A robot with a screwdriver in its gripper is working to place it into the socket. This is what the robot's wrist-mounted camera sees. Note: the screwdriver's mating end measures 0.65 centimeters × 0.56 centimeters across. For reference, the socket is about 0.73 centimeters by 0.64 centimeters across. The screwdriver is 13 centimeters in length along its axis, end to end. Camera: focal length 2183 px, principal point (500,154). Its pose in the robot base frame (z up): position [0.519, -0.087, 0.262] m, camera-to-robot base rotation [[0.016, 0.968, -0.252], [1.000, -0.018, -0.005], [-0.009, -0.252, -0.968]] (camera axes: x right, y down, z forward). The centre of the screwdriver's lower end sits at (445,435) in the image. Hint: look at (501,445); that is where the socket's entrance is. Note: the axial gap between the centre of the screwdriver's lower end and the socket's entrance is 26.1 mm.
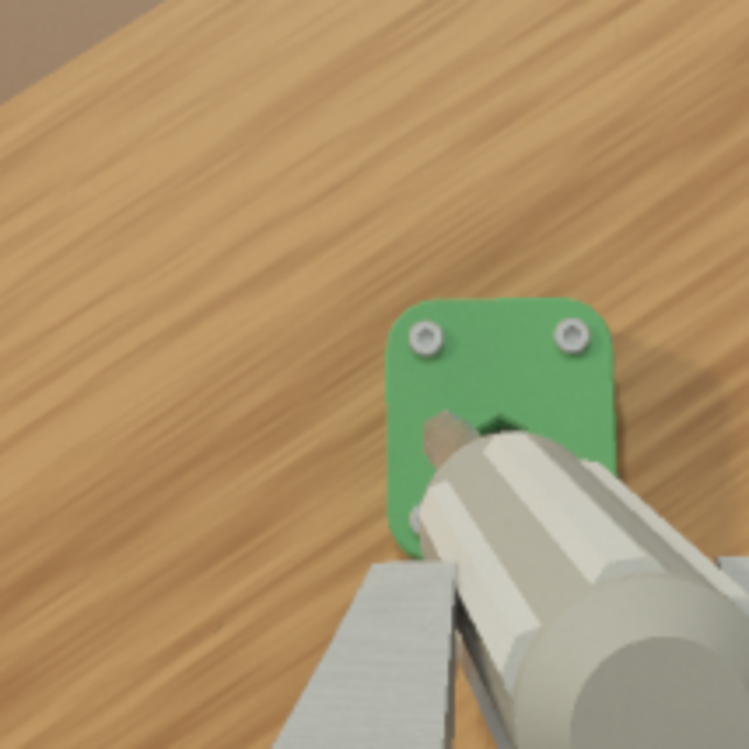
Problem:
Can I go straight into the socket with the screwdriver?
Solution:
No. Swing the screwdriver's top 8° to the left and 15° toward the top of the picture, pivoting on its tip. Shift the screwdriver 6.5 mm to the right and 2.1 mm toward the top of the picture. Then guide it straight in.

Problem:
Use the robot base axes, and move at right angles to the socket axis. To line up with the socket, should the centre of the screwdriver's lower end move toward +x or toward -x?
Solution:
-x

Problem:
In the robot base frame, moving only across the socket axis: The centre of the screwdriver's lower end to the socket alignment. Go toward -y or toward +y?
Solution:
+y

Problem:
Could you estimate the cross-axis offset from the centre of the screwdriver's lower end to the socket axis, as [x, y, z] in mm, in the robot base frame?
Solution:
[-2.0, 6.5, 0.0]
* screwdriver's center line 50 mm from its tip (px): (498,507)
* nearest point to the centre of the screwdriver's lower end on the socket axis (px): (499,418)
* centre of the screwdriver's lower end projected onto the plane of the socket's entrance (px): (452,461)
